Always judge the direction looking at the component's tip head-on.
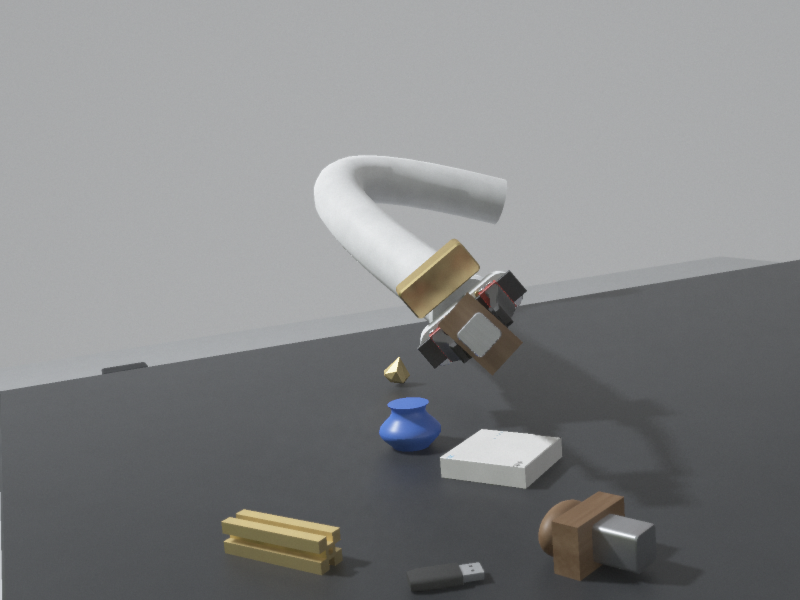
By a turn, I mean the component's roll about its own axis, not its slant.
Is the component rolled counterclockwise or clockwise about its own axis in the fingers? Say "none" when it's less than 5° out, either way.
counterclockwise
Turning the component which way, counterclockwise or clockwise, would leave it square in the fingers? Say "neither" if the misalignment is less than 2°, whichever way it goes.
clockwise
